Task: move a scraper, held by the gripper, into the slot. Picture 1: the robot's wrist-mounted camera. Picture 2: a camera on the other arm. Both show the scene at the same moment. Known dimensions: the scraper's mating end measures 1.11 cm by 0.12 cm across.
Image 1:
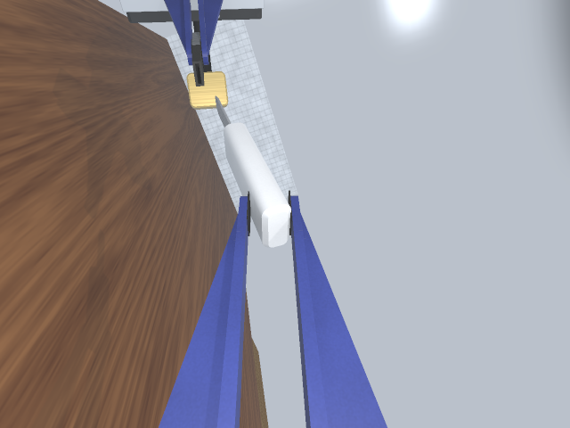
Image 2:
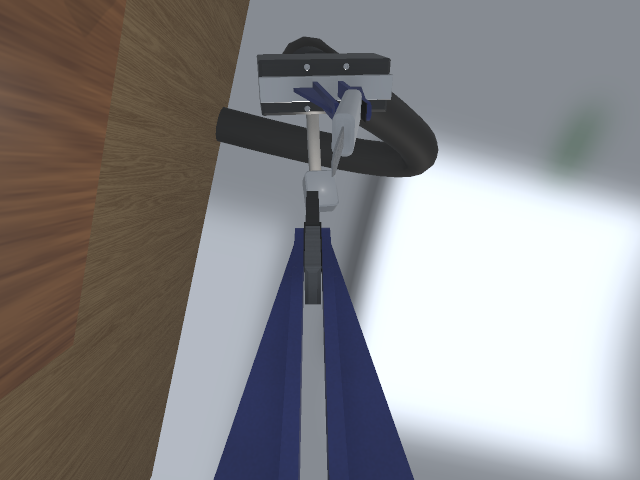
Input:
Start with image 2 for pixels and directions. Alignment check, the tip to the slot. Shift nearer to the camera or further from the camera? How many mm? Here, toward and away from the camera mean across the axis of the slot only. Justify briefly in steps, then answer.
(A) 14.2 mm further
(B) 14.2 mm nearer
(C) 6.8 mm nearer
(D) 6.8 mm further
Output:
Tip at (332, 169), slot at (312, 206)
Gap along the axis ≈ 7.0 mm
Pushed straight in, it lands at (332, 175)
Its miss has a component of 30.3 px nearer to the camera
Scale that way ≈ 2.13 px/mm
Offset = 30.3 / 2.13 = 14.2 mm
So: A
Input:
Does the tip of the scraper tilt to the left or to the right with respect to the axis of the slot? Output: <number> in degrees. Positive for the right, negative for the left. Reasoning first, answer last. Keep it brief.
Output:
Tip at (332, 169)
50 mm back along its center line: (343, 135)
If it were straight, that would be at (328, 136)
The difference has a component of 15.0 px to the right
At about 1.83 px/mm, that's 15.0 / 1.83 = 8.2 mm
Its tail end leans asin(8.2 / 50) = 9° that way, so its tip points to the left
So: -9
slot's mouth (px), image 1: (198, 74)
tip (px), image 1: (216, 101)
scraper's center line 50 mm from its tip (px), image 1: (235, 142)
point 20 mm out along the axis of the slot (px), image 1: (198, 87)
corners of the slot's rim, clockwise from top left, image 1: (194, 64), (198, 63), (201, 83), (198, 83)
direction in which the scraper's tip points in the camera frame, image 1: [-0.34, -0.66, 0.67]
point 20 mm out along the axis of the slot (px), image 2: (312, 188)
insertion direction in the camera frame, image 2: [0.02, 0.52, -0.85]
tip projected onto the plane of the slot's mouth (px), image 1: (215, 96)
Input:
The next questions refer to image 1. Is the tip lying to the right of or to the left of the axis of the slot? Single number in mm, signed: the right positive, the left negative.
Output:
9.7
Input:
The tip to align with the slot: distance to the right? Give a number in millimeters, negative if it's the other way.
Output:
-9.7
